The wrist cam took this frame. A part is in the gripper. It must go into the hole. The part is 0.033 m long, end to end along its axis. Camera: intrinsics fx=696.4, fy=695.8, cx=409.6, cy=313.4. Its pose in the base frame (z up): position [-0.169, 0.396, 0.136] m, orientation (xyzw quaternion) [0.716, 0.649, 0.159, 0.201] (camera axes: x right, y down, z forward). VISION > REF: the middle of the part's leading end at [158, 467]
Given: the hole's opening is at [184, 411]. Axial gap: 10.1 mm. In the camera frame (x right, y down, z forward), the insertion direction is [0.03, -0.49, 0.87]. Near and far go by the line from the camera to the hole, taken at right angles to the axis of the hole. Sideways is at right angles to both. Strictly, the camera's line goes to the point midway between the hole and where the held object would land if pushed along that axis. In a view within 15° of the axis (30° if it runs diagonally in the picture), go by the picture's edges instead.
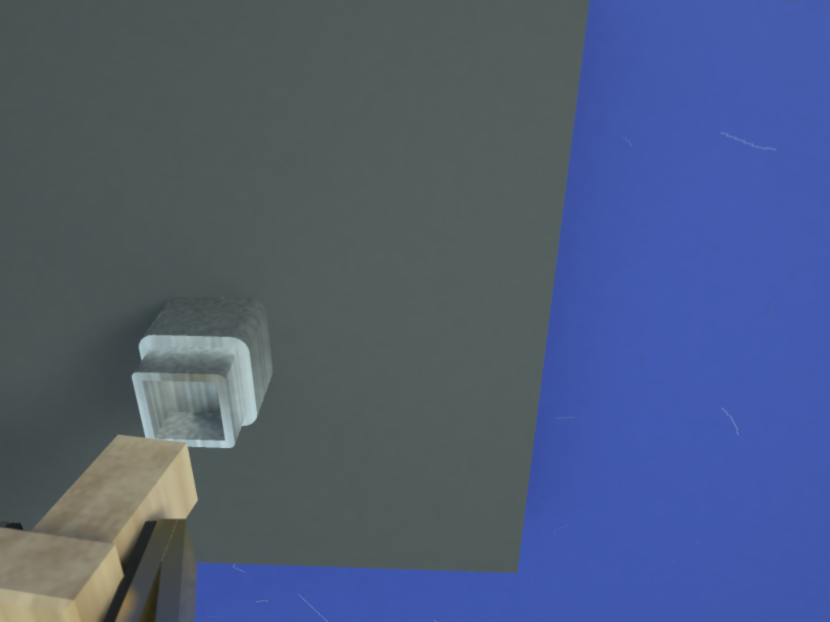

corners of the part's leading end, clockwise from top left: [118, 434], [186, 442], [197, 500], [132, 491]
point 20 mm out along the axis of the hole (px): [142, 494]
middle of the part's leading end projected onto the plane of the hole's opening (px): [178, 428]
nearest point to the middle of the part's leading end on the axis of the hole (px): [164, 450]

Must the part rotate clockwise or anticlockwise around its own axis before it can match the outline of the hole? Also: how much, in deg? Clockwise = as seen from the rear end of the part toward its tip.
clockwise, 1 deg

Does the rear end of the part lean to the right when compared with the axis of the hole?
no

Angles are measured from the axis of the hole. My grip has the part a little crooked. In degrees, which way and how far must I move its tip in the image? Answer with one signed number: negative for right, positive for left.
9°

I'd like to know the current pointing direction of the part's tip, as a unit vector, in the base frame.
[0.05, 0.15, -0.99]

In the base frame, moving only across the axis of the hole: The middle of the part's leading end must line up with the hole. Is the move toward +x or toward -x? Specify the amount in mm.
-x, 3.6 mm

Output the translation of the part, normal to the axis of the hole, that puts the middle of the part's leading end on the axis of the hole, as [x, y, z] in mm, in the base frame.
[-3.6, 2.1, 0.0]

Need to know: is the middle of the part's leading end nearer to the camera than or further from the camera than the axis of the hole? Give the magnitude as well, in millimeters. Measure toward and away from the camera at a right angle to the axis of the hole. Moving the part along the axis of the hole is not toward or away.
further, 4.1 mm

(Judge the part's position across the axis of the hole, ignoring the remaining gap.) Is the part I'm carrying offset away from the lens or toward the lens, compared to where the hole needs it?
It's offset away from the lens.
